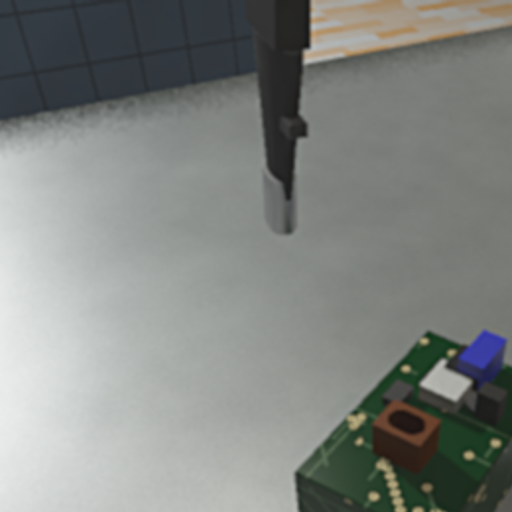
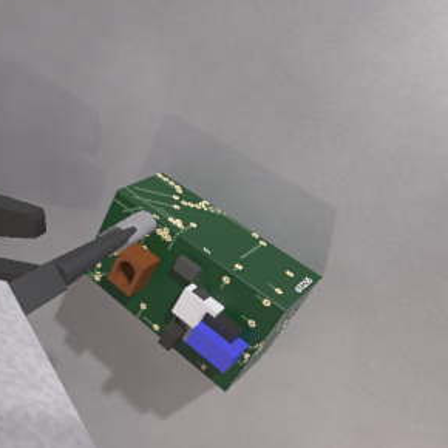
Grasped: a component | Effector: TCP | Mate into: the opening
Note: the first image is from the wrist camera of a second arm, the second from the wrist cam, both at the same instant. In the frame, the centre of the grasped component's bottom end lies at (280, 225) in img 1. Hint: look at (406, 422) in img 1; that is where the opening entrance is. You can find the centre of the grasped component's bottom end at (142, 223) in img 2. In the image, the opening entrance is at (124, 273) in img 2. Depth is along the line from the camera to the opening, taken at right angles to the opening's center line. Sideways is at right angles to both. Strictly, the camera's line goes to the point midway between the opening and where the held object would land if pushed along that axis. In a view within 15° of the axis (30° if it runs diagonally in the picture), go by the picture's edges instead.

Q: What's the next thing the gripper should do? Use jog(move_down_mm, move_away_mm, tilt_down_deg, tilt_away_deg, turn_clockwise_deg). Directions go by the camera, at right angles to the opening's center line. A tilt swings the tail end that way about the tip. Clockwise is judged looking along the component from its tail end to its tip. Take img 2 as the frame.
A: jog(8.1, 31.7, -3, -2, -30)

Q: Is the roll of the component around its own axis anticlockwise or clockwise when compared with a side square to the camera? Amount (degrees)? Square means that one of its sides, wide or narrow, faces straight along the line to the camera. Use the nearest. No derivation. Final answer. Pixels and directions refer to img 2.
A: 3.1° clockwise
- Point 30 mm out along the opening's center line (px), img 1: (415, 286)
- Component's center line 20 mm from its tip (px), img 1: (279, 112)
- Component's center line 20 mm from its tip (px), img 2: (81, 259)
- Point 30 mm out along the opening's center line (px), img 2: (51, 314)
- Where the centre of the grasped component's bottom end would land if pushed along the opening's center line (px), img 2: (202, 194)
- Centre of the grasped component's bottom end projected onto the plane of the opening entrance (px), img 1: (290, 335)

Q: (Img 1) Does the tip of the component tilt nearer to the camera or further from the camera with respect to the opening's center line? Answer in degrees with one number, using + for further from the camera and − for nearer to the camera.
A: +0.8
